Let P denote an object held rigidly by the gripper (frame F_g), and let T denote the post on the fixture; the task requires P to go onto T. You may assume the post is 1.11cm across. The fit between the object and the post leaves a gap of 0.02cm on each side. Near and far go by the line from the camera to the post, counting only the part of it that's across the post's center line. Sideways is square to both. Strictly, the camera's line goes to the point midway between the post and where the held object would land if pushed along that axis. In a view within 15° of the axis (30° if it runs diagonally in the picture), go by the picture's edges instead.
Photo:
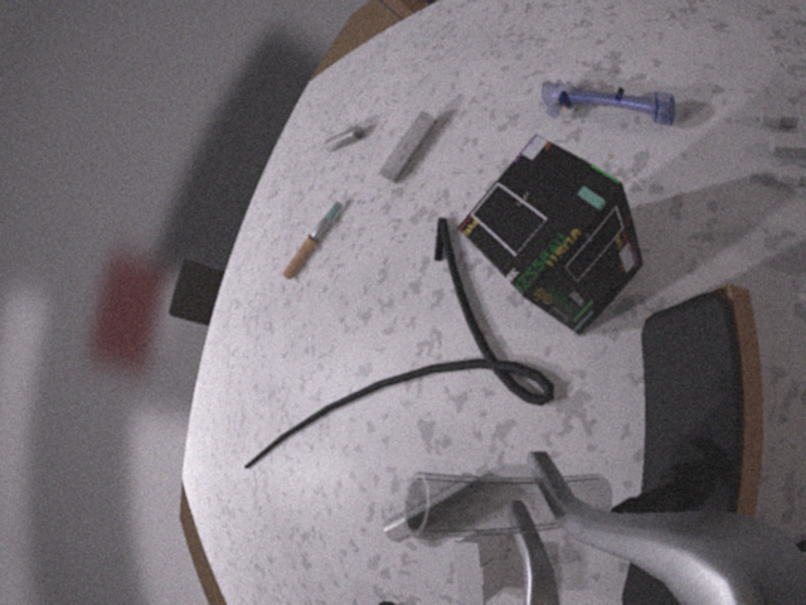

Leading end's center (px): [593, 497]
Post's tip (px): [618, 520]
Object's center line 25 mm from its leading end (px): [526, 504]
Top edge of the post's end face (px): [615, 505]
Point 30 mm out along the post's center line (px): [524, 546]
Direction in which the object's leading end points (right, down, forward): [0.95, 0.26, 0.20]
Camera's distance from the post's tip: 10.2 cm
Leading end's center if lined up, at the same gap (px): [610, 523]
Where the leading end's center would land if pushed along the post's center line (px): [601, 495]
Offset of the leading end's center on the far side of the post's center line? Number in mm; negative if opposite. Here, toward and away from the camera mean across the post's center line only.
5
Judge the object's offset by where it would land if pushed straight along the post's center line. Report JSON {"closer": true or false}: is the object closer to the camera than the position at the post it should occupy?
{"closer": false}
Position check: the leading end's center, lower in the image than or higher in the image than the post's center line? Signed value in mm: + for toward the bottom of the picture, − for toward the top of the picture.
-9
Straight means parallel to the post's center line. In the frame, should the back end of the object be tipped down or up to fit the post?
down
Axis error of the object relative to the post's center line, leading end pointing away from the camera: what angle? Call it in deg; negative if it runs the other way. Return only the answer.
10
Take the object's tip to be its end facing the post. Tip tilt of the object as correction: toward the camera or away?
As correction, the tip should be tilted 10° toward the camera.
